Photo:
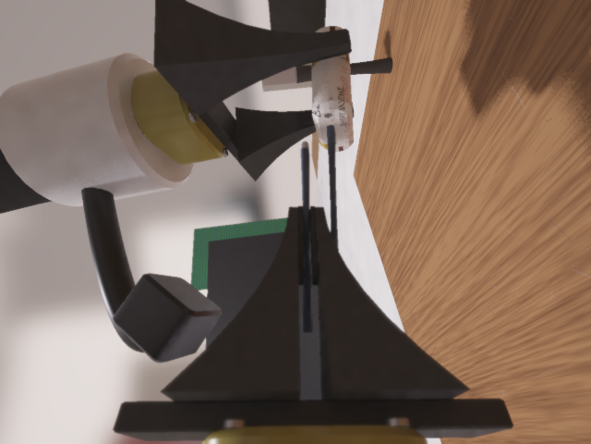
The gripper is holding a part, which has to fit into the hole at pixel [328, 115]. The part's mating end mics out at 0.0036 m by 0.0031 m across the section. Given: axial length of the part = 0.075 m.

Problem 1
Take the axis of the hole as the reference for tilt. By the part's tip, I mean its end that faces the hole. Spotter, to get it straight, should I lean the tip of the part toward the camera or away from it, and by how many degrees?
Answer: Away from the camera, 3°

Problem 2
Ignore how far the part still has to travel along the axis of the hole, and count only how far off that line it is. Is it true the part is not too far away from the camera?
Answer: No

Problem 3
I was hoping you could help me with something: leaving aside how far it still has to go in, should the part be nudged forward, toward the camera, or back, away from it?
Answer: forward

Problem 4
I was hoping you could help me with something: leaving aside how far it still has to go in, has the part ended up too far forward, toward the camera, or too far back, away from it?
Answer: back

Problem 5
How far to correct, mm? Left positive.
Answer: -10.0 mm

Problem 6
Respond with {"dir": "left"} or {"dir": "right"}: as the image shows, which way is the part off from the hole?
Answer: {"dir": "left"}

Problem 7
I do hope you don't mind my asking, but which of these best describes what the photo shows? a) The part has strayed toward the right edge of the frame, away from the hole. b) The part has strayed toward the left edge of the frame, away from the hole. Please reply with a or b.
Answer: b
